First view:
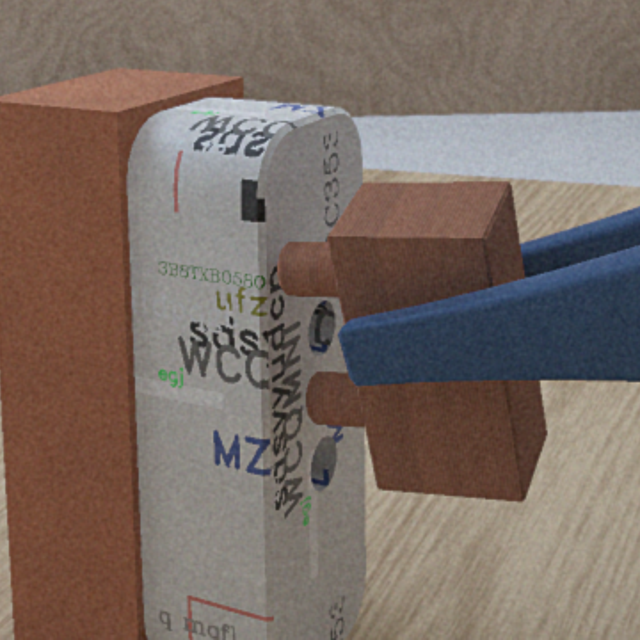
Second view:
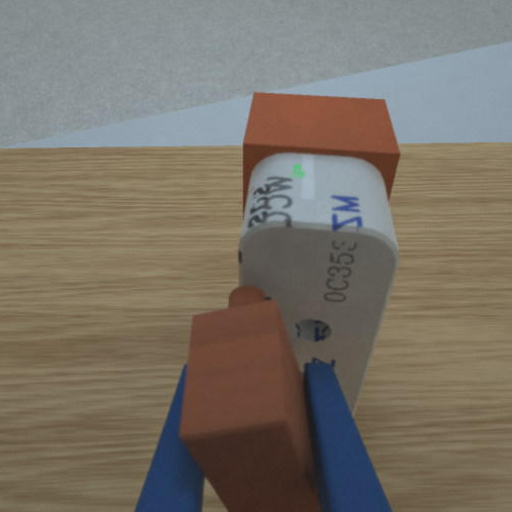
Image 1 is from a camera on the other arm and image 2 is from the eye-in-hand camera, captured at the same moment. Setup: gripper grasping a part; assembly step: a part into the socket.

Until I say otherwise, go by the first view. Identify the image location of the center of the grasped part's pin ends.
(300, 334)

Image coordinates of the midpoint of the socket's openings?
(323, 396)

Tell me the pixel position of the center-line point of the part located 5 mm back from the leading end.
(334, 335)

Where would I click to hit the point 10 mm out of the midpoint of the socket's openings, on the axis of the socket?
(384, 408)

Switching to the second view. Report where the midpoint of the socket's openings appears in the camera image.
(308, 357)

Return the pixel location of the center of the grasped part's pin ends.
(259, 328)

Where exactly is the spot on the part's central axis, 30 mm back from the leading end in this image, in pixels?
(266, 492)

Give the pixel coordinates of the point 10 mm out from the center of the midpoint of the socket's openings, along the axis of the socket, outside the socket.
(308, 401)

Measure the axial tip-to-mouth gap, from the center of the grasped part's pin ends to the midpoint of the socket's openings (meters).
0.0028 m

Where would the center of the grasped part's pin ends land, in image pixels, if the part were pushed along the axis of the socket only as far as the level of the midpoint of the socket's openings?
(260, 317)

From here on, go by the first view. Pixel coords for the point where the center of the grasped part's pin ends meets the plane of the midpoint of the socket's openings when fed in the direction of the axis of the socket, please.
(283, 331)

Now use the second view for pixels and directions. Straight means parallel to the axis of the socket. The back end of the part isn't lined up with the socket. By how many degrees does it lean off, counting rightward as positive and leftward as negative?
+7°

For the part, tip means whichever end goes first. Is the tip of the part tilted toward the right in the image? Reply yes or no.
no

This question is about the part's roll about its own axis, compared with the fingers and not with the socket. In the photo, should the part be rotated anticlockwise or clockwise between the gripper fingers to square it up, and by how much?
It should be rotated 15° clockwise between the fingers.

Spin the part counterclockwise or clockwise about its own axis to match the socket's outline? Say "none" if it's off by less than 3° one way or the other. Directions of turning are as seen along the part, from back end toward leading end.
clockwise

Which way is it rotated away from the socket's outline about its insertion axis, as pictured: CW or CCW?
CCW

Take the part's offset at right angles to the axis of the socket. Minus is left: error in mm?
-11.0 mm

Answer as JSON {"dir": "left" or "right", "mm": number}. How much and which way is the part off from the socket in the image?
{"dir": "left", "mm": 11.0}

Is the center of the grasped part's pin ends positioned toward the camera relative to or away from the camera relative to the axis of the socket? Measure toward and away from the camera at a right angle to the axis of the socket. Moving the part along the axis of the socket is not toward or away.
toward

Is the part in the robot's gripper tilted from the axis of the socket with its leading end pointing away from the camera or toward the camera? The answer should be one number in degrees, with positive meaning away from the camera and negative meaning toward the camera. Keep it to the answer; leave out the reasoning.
4

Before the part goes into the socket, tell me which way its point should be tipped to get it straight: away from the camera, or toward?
Toward

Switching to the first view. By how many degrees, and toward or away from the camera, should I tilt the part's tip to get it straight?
5 degrees, away from the camera.

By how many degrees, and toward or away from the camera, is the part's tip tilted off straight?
5 degrees, toward the camera.

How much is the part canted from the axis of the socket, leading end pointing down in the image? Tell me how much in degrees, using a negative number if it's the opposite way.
7
